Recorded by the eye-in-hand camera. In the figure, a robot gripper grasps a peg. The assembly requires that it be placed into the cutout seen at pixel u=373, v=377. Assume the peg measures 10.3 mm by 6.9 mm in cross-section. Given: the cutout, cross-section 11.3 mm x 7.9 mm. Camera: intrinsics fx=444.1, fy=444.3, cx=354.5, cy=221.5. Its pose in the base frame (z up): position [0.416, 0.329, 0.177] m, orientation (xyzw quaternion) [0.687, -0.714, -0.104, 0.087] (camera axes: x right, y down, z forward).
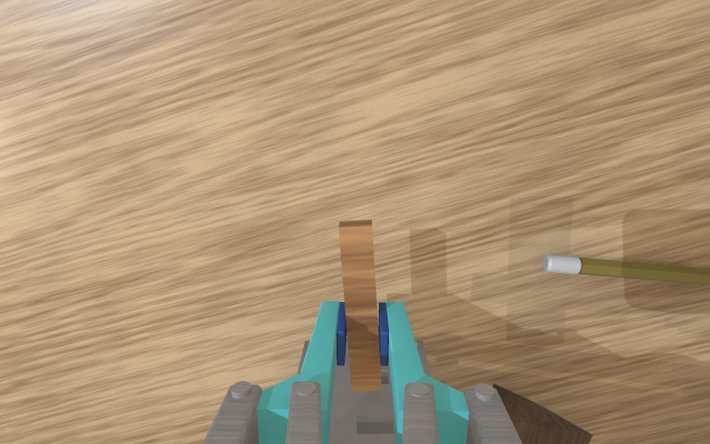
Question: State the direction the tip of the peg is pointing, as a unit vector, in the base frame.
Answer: [-1.00, -0.03, 0.00]
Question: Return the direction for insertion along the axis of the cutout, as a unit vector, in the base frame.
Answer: [-1.00, 0.02, 0.00]
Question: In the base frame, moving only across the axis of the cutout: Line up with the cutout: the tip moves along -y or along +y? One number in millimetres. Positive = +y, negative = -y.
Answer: -2.5
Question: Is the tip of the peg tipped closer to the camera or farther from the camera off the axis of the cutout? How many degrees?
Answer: 0 deg
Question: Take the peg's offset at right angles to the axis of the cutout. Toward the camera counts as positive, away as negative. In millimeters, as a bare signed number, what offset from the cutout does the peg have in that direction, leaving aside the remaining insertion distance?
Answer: 11.3
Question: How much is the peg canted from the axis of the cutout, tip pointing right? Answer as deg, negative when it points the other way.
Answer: 3
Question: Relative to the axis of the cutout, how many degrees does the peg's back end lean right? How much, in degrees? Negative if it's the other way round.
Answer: -3
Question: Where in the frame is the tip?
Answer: [366, 384]
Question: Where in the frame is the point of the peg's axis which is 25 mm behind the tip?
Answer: [362, 319]
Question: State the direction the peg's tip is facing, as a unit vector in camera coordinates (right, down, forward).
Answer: [0.07, 0.96, 0.27]
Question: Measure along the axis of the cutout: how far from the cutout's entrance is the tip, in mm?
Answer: 4.9 mm
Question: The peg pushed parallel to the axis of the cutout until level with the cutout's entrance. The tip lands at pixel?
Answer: [366, 396]
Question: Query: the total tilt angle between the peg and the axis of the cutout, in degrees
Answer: 3
